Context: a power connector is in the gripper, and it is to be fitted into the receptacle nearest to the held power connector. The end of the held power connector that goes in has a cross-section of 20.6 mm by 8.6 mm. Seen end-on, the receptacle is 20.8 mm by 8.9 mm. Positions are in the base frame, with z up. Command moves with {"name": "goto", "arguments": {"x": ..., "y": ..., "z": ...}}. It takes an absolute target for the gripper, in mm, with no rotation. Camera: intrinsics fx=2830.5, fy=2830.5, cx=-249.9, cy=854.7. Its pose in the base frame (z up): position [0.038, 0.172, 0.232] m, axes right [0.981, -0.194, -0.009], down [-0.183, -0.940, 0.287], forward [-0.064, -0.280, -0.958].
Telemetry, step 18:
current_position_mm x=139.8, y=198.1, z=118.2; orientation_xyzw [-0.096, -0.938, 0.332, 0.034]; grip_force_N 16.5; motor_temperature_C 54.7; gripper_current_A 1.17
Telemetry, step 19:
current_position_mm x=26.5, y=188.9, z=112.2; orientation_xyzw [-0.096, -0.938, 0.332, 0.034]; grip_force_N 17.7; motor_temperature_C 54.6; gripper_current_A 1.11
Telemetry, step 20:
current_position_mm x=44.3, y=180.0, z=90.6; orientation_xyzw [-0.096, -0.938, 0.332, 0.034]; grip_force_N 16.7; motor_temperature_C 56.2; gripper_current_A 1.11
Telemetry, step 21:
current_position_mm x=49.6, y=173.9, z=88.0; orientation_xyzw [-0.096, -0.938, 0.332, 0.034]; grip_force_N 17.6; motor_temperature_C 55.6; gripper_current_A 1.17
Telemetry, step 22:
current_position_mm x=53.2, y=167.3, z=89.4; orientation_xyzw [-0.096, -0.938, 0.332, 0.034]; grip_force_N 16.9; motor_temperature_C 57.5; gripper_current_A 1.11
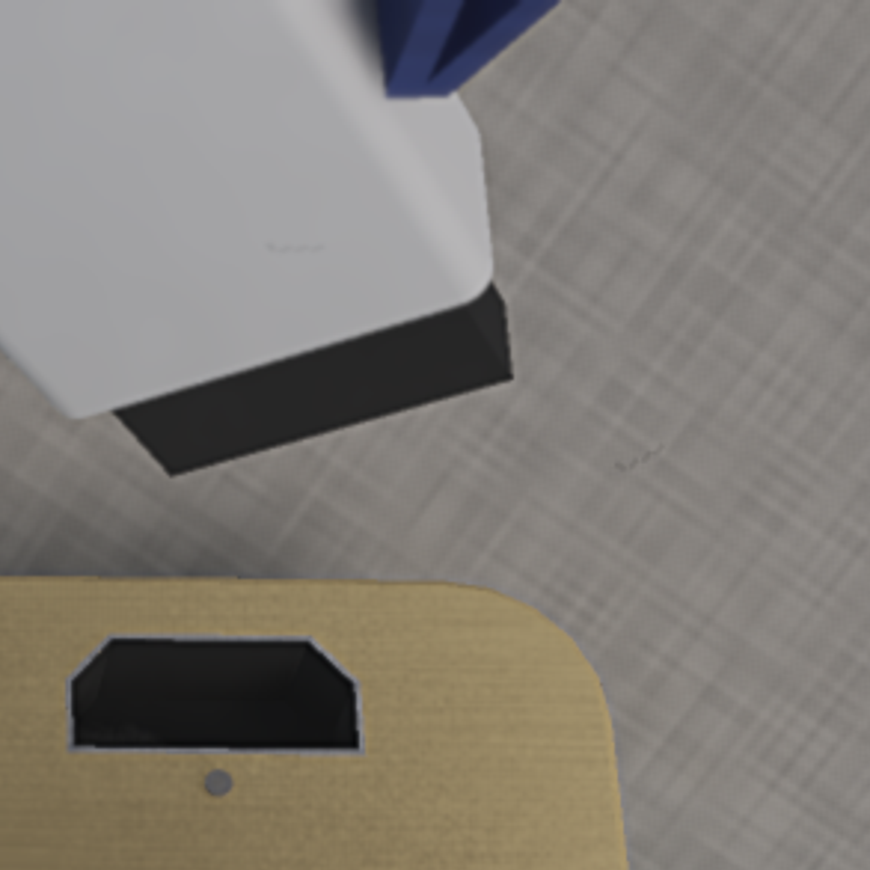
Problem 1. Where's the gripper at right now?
x=53.2, y=167.3, z=89.4
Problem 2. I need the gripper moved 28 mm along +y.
{"name": "goto", "arguments": {"x": 53.2, "y": 195.3, "z": 89.4}}
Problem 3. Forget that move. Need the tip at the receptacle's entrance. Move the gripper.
{"name": "goto", "arguments": {"x": 47.6, "y": 139.7, "z": 52.0}}
